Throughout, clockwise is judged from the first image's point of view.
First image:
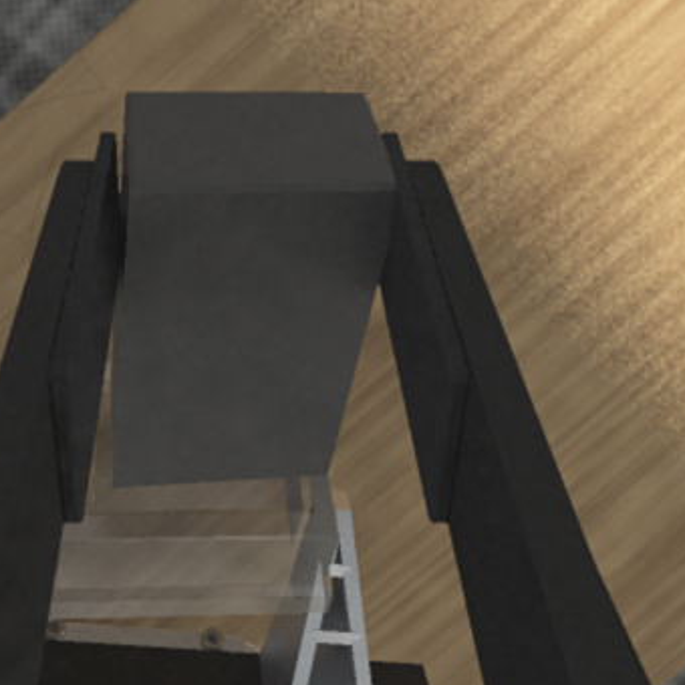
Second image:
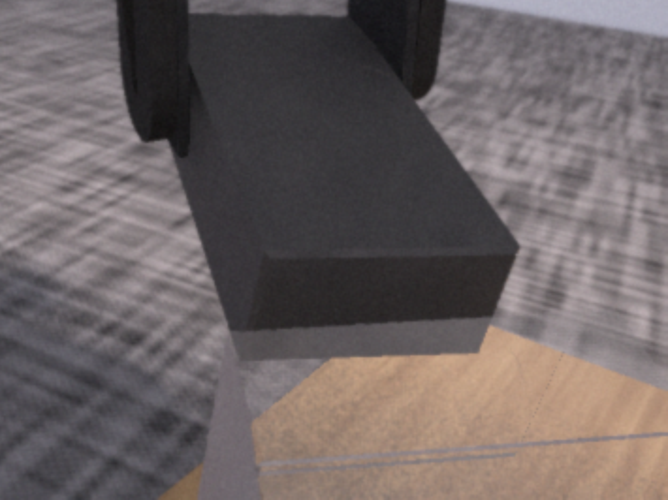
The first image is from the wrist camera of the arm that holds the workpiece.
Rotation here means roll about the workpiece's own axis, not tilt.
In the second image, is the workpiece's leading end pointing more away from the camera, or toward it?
toward
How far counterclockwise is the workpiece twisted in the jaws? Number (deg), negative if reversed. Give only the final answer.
7
